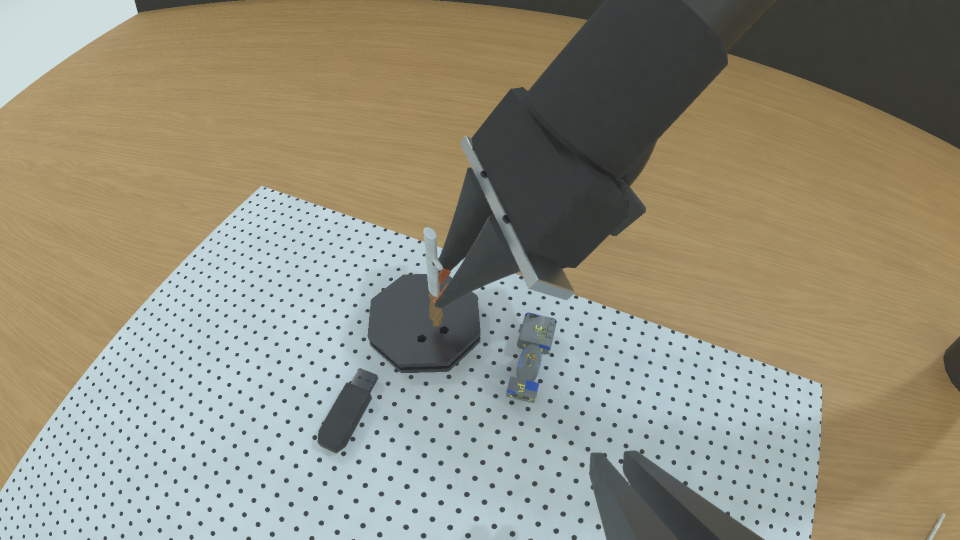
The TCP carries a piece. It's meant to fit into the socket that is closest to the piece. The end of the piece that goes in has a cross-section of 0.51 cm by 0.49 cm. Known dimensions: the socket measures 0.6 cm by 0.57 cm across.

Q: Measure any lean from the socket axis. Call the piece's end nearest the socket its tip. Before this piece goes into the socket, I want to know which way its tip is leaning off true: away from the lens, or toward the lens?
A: Toward the lens
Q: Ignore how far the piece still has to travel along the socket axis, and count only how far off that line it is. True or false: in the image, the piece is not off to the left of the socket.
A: False
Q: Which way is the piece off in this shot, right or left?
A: It's off to the left.
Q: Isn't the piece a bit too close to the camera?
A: No
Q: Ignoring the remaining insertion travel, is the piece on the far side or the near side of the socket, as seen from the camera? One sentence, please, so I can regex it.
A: It is on the far side.
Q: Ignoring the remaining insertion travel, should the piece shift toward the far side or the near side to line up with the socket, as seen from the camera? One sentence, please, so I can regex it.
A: It should shift toward the near side.
